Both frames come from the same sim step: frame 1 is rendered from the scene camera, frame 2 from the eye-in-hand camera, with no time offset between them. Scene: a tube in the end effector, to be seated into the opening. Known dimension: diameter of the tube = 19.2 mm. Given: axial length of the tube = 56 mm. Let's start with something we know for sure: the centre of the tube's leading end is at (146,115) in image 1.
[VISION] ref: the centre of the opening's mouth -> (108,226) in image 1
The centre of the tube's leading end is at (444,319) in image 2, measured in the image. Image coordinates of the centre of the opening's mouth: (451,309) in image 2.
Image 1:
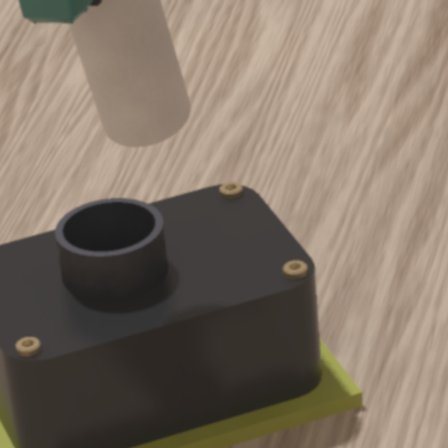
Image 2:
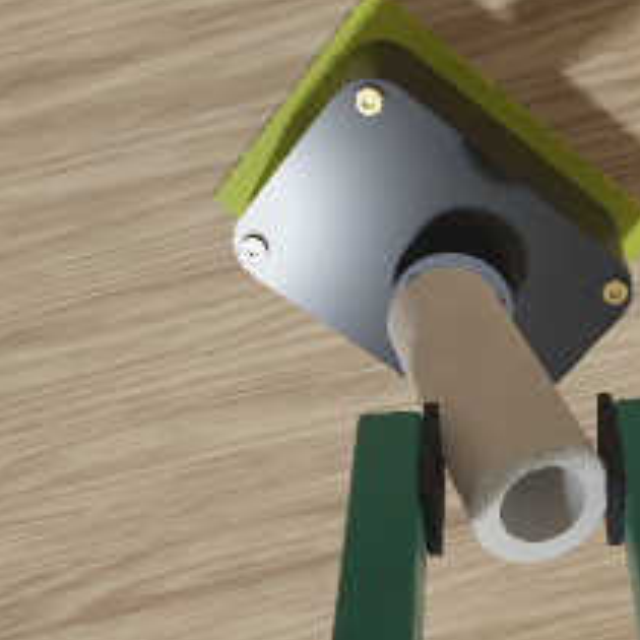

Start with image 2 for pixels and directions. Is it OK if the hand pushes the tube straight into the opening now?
No. Tilt the tube's back end 15° left, pivoting on its tip. Move the tube 1.3 mm right and 13.3 mm away from the camera. Then push it straight in.
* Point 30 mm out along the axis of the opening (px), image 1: (93,107)
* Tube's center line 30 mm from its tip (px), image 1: (112,7)
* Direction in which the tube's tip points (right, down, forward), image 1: [0.24, 0.62, 0.75]
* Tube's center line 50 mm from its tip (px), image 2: (531,481)
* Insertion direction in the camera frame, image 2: [-0.07, -0.51, 0.86]
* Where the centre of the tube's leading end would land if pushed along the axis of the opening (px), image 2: (448,247)
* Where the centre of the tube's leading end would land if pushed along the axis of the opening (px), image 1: (160,237)

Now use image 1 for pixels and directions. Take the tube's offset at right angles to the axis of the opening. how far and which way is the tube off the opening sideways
11.1 mm right

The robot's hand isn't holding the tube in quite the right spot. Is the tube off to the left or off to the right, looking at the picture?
It's off to the right.
